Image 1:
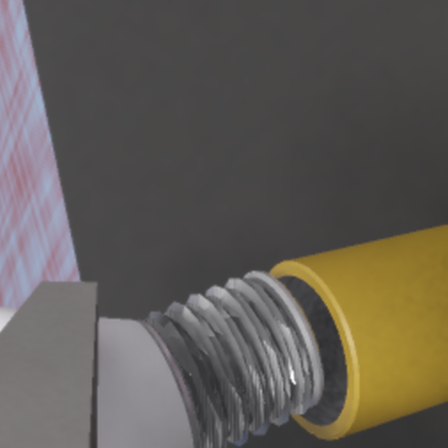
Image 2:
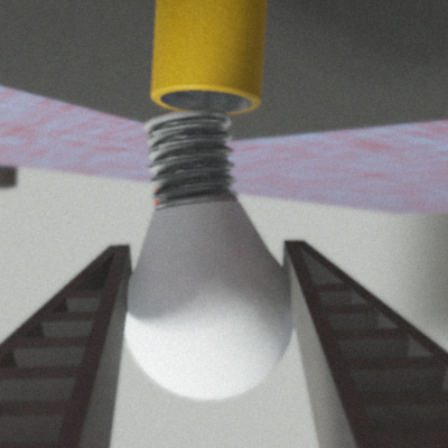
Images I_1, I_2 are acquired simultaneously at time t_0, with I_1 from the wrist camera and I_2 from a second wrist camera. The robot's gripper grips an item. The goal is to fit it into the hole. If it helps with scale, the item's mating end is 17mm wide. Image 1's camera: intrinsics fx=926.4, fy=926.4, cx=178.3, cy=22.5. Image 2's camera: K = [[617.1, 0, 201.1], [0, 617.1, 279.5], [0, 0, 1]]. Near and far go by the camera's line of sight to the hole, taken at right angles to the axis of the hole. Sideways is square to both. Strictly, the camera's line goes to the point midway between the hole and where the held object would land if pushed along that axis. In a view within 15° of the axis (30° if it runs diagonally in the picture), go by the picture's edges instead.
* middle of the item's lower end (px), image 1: [284, 336]
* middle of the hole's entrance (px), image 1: [302, 349]
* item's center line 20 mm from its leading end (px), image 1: [132, 406]
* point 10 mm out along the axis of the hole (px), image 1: [231, 369]
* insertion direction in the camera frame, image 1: [0.89, -0.07, 0.45]
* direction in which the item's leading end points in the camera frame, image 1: [0.88, -0.24, 0.41]
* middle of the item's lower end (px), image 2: [186, 119]
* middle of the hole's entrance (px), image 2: [205, 102]
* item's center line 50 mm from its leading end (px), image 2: [216, 379]
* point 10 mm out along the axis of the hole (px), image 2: [202, 154]
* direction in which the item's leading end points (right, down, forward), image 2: [-0.12, -0.99, -0.02]
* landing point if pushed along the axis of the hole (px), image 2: [187, 99]
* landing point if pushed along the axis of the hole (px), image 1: [310, 329]
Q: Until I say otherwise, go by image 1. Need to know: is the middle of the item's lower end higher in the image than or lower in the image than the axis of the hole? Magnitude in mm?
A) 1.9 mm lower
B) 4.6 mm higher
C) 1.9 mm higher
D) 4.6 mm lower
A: C
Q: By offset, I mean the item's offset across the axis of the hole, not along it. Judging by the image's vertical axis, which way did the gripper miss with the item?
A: Up
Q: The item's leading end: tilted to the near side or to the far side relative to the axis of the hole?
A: near side
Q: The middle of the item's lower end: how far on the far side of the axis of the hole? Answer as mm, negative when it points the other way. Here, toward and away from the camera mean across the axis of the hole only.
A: -3.1
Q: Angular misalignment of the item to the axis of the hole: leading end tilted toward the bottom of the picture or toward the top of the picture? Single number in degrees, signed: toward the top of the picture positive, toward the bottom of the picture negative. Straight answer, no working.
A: 8
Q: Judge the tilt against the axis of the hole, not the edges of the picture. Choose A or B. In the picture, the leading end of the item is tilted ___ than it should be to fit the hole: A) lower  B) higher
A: B
